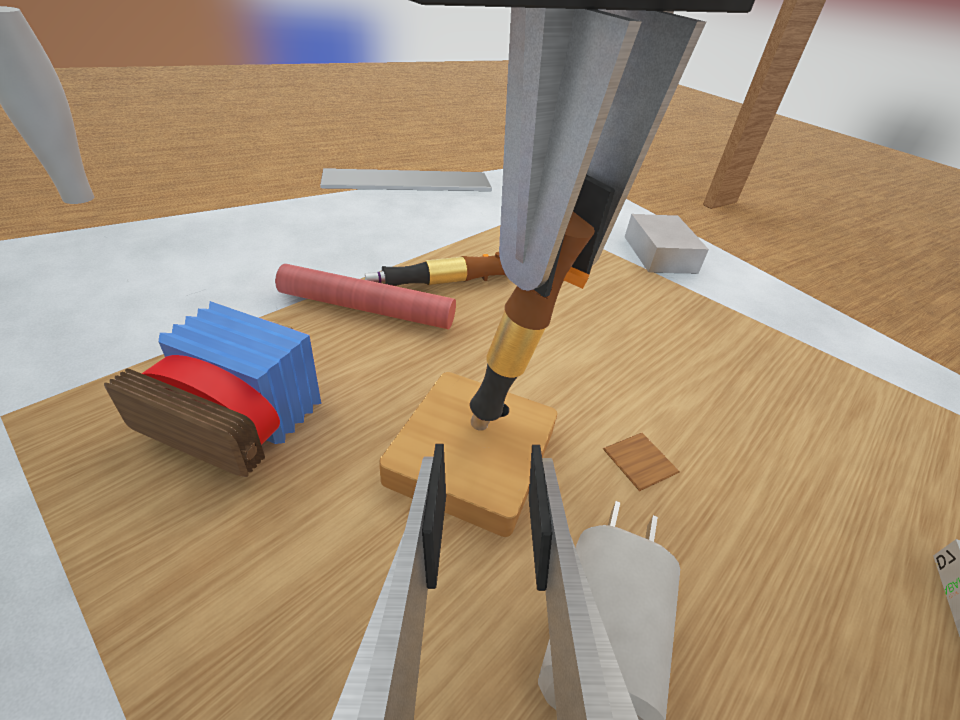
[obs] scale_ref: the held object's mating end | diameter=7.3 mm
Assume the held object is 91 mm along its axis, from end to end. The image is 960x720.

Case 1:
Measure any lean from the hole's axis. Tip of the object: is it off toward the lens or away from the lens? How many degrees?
Away from the lens, 2°

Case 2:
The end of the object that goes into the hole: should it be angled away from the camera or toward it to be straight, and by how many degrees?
Toward the camera, 2°

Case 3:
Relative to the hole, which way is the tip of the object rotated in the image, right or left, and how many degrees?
Left, 11 degrees

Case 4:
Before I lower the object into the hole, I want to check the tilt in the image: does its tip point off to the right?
No

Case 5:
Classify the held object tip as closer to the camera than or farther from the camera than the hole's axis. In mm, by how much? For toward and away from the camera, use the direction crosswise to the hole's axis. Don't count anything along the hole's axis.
10.1 mm closer

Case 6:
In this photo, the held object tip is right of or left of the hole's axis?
Left
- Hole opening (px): x=499, y=409
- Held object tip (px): x=478, y=423
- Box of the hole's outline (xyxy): [489, 402, 508, 416]
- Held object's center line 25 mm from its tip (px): x=497, y=382
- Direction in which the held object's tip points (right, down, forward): [-0.27, 0.69, 0.67]
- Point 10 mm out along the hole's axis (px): x=501, y=392

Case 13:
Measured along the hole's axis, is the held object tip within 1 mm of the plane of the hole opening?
Yes
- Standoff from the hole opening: 0.8 mm
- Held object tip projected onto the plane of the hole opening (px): x=478, y=424
